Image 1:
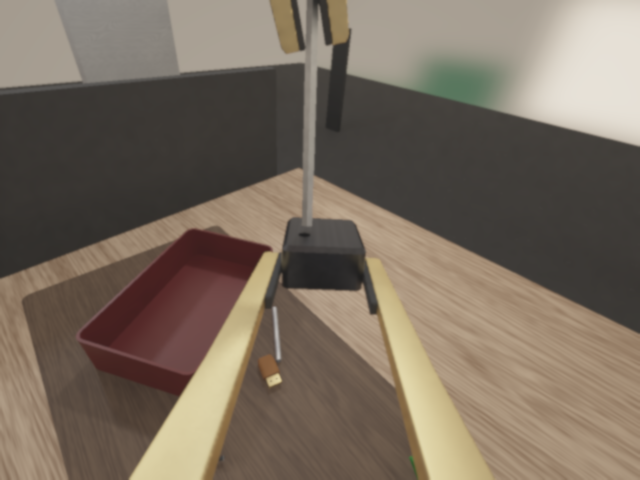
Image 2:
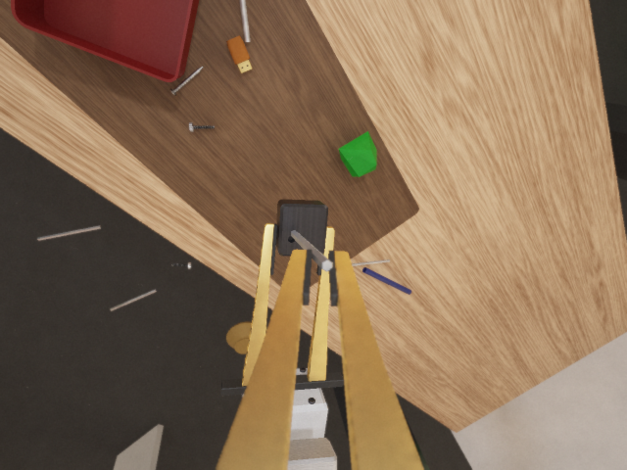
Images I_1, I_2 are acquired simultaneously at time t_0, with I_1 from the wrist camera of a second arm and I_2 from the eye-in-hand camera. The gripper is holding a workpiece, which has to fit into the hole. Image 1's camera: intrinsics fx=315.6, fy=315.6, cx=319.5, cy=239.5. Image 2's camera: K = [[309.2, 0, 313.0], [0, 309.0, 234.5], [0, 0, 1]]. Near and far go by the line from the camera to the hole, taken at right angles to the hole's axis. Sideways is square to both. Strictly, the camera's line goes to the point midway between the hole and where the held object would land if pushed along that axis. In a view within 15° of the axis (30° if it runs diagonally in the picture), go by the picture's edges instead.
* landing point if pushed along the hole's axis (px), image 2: (293, 232)
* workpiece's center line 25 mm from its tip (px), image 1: (308, 156)
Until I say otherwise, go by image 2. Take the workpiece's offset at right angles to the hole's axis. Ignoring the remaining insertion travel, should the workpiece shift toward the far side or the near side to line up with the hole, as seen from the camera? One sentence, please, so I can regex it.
It should shift toward the far side.
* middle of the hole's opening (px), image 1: (304, 234)
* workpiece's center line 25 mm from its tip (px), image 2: (301, 240)
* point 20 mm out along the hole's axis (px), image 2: (297, 250)
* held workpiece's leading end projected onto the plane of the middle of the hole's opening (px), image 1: (306, 230)
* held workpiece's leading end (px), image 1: (306, 226)
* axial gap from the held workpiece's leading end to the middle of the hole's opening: 2 mm
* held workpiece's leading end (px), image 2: (294, 233)
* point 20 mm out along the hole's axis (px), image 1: (306, 180)
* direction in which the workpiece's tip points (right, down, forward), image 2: [-0.22, -0.16, 0.96]
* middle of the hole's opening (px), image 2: (291, 239)
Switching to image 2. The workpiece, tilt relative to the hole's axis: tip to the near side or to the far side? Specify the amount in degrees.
7° to the far side
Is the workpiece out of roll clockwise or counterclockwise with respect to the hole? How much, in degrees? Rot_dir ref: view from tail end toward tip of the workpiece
Unclear from this view: probably between 26° clockwise and 6° counterclockwise. I'd look again from closer, or from another side.
